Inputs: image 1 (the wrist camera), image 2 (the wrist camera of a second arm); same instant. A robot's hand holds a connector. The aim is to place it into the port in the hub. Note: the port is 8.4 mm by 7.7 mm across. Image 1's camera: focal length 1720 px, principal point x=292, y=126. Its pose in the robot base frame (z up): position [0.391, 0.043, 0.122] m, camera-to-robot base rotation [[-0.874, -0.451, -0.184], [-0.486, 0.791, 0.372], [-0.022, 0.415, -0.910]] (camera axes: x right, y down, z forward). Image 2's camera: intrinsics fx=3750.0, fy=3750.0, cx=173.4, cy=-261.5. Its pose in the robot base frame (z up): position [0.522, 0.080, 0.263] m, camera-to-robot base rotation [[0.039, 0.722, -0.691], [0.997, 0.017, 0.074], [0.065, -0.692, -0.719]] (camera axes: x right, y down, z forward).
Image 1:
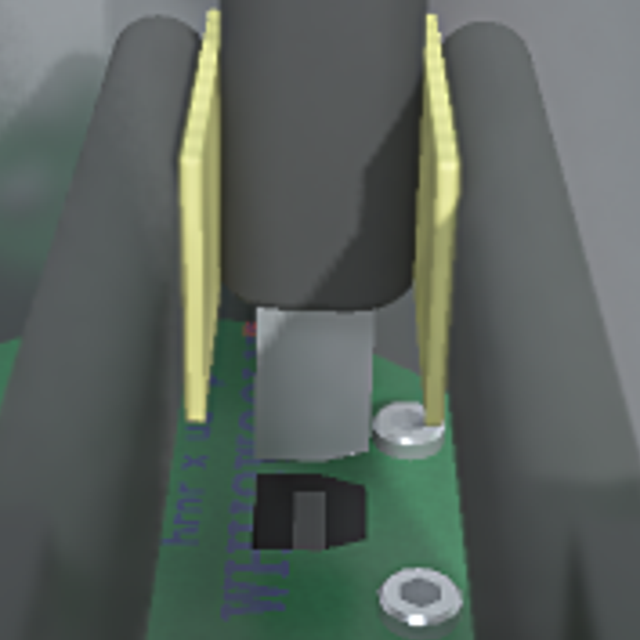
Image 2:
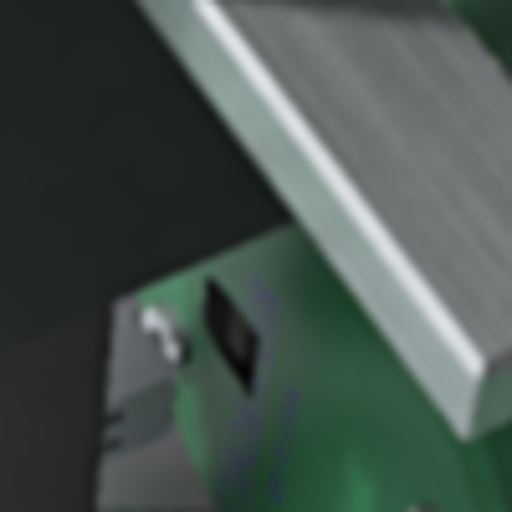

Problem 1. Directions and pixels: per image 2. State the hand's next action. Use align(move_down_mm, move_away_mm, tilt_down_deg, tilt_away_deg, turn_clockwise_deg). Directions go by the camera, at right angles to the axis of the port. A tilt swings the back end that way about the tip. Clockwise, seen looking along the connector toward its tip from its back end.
align(0.1, 0.1, 0, 0, 0)
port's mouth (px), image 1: x=310, y=511
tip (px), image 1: x=312, y=427
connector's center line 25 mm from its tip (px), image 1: x=321, y=78
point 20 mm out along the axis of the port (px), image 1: x=315, y=251
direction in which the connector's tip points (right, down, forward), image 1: [-0.02, 0.91, 0.41]
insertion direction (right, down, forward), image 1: [-0.01, 0.91, 0.41]
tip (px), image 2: x=152, y=366
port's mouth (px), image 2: x=229, y=332
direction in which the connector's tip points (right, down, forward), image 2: [0.86, -0.33, 0.39]
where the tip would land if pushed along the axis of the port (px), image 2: x=229, y=331
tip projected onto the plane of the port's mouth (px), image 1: x=311, y=512
